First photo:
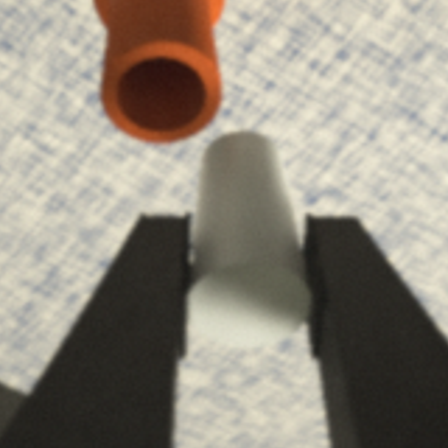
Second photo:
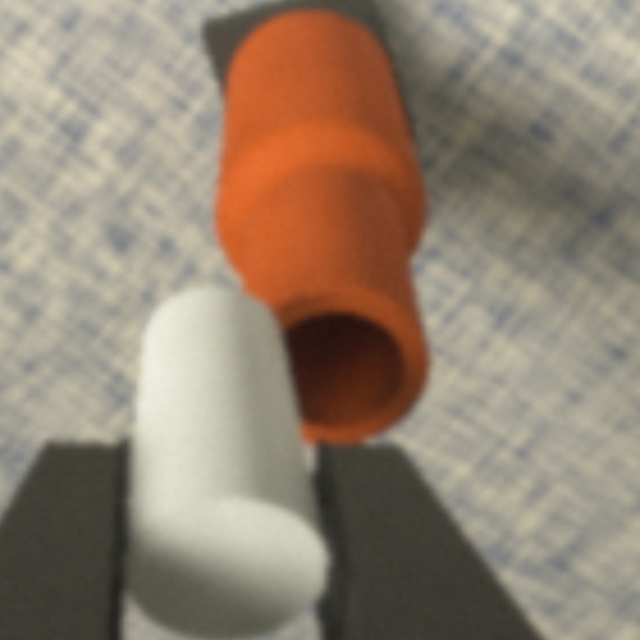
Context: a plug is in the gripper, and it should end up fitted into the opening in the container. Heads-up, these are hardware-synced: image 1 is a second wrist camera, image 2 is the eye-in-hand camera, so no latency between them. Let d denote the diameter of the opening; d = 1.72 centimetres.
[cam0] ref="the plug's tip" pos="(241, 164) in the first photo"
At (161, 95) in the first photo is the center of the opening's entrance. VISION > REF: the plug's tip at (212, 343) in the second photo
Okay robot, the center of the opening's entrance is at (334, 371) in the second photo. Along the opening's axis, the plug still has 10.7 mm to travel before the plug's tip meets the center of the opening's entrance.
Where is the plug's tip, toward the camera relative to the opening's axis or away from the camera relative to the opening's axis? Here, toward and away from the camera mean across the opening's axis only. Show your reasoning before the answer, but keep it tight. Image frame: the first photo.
The first photo: tip at (241, 164), opening at (161, 95)
The second photo: tip at (212, 343), opening at (334, 371)
Let g be the gap along the axis, d the offset away from the first photo's camera, and s the offset to the right in the first photo
s ≈ 13.4 mm
In the first photo it looks 13.7 mm out along the axis: 0.5 g + 0.86 d - 0.07 s = 13.7
In the second photo it looks -4.3 mm out along the axis: 0.49 g - 0.87 d - 0.02 s = -4.3
Solving: g = 10.8 mm, d = 10.7 mm
Answer: Away

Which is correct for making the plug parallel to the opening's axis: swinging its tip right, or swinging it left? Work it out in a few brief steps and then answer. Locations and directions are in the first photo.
Tip at (241, 164)
30 mm back along its center line: (247, 262)
If it were straight, that would be at (260, 269)
The difference has a component of 13.1 px left
At about 6.62 px/mm, that's 13.1 / 6.62 = 2.0 mm
Its back end leans asin(2.0 / 30) = 4° that way, so its tip points right
Answer: Left

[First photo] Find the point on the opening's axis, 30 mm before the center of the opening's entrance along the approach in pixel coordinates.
(163, 186)

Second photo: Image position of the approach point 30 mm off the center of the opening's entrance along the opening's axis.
(345, 508)

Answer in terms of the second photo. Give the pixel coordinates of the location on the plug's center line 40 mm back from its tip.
(225, 567)

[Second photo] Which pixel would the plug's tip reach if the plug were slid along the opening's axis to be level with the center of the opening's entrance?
(216, 302)

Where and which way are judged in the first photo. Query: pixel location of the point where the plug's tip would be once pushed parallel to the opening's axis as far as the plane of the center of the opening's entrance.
(236, 134)

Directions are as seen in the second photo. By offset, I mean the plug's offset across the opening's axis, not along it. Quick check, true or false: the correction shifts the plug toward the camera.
False

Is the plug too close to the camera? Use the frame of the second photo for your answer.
Yes.
